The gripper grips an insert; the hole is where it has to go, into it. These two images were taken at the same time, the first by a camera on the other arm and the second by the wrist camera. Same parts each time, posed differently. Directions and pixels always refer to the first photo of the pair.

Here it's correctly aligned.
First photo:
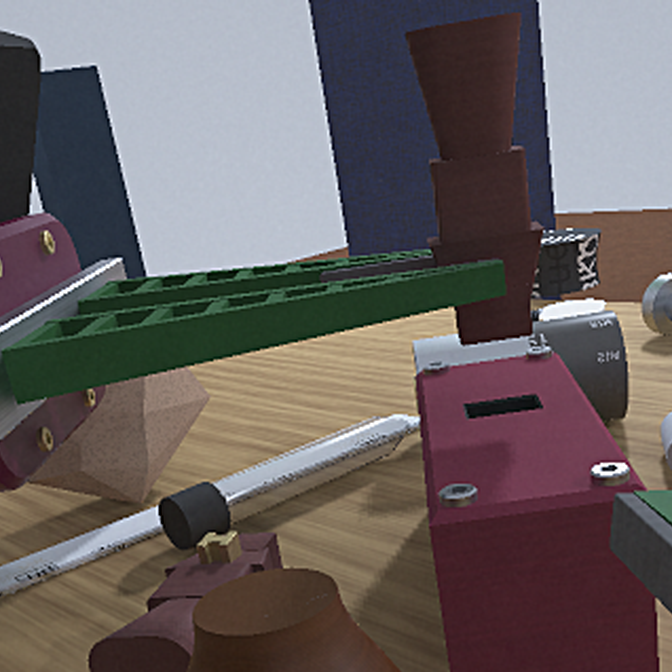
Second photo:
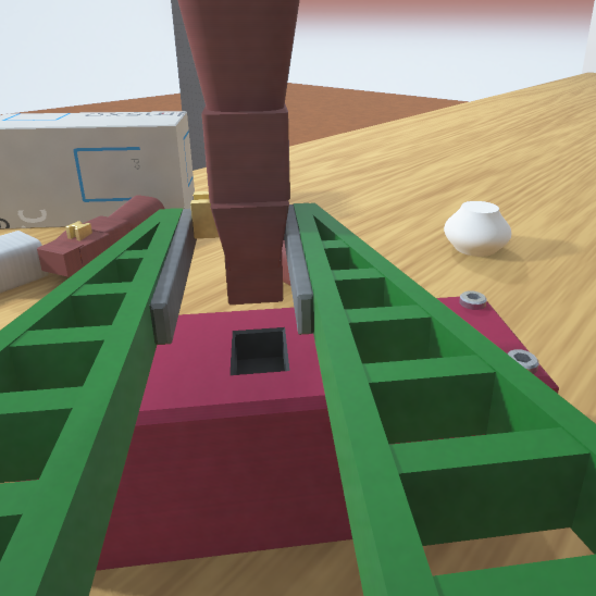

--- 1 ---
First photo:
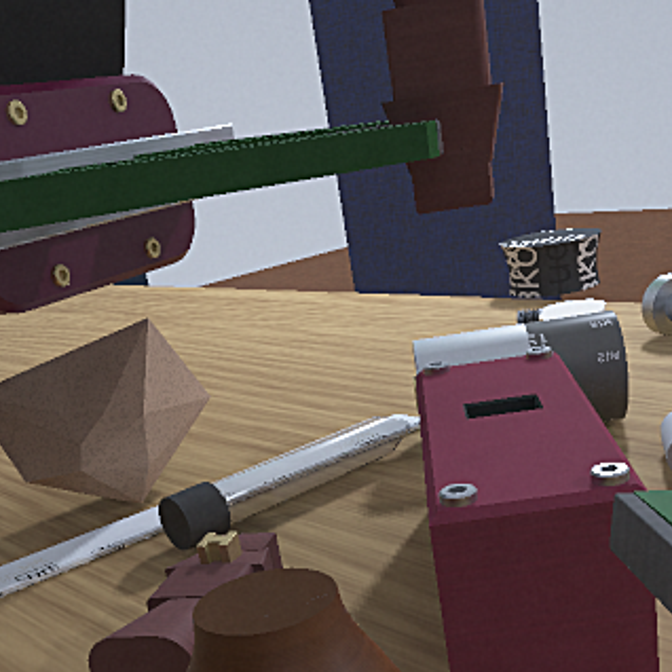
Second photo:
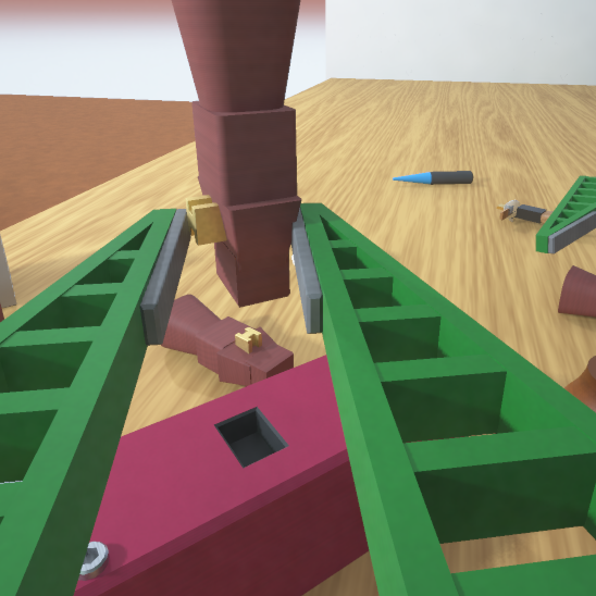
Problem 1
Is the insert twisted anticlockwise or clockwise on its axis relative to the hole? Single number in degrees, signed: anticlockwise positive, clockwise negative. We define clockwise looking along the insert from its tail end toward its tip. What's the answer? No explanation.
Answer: -8
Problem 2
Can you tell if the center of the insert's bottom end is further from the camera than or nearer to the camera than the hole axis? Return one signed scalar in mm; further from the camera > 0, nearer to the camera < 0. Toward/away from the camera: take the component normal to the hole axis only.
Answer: -0.7
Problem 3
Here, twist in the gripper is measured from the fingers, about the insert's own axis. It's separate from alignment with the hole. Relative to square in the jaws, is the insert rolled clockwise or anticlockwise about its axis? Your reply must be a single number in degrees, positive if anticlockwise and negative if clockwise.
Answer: 19
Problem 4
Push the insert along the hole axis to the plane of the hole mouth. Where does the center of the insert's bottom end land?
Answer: [479, 410]

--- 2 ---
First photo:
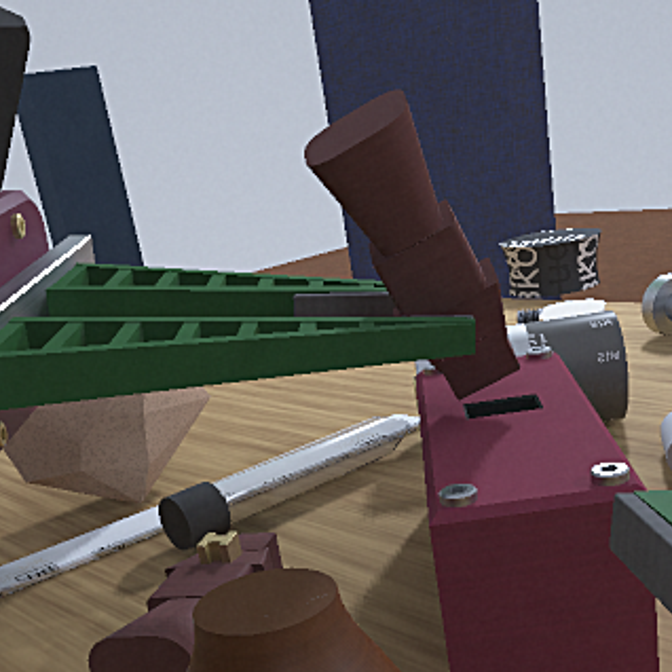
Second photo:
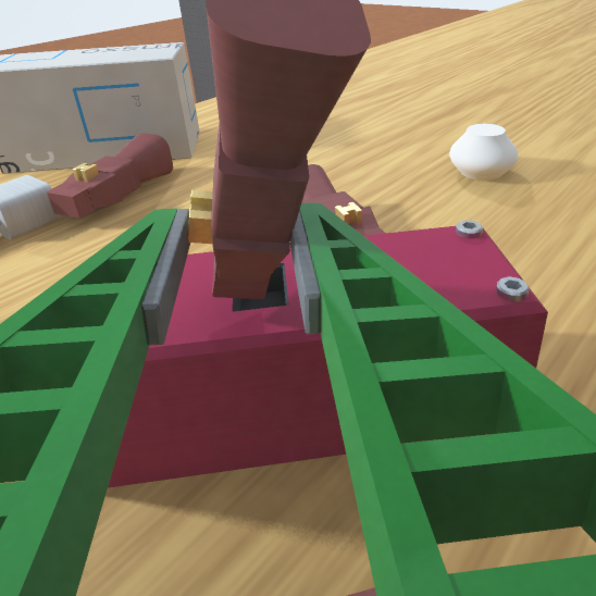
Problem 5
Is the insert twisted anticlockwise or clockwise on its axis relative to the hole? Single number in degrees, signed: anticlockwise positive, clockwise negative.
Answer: 1
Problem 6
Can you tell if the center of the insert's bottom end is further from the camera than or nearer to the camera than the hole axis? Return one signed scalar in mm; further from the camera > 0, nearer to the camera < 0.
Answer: 3.7
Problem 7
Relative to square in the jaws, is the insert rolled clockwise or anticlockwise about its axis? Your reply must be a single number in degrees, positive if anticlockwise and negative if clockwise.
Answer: -1
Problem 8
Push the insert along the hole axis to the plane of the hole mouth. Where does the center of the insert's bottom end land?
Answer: [489, 403]

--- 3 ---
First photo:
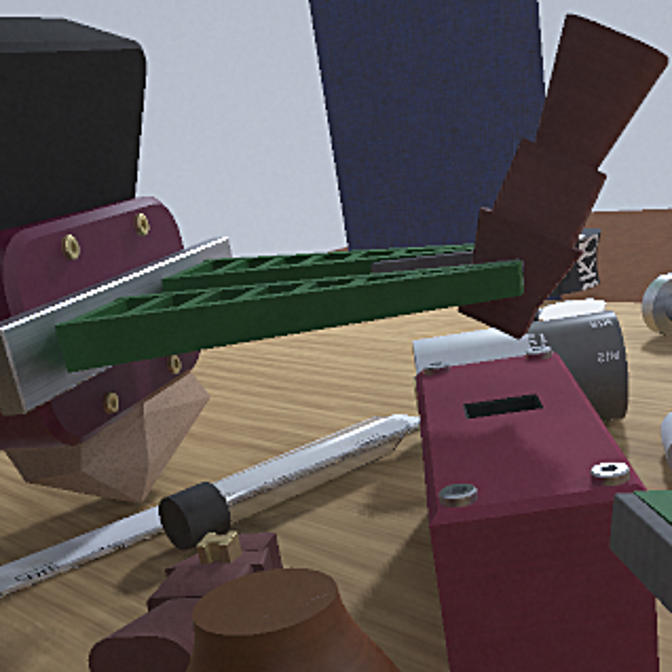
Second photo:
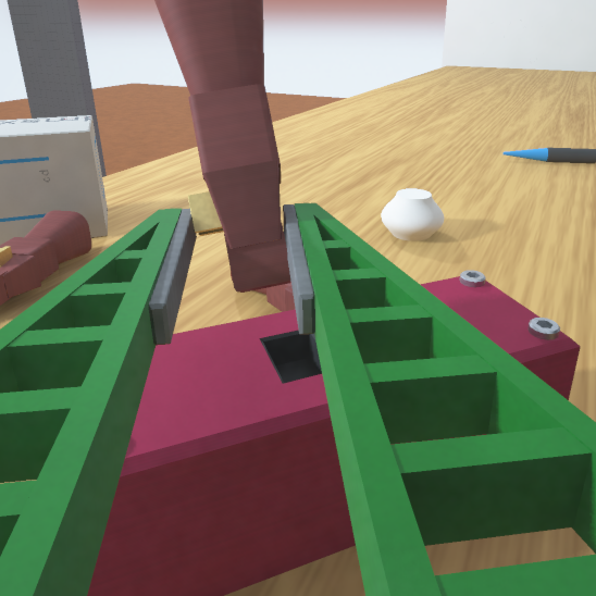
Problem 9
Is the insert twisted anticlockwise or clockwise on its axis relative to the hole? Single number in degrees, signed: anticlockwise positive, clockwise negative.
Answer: -15
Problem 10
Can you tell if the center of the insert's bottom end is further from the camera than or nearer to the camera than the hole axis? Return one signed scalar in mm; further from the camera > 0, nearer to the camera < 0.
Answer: 6.1
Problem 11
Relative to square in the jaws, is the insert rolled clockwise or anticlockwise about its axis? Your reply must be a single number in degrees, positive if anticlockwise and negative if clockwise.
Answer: -2
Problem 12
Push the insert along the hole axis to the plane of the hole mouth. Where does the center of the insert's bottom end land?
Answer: [499, 398]
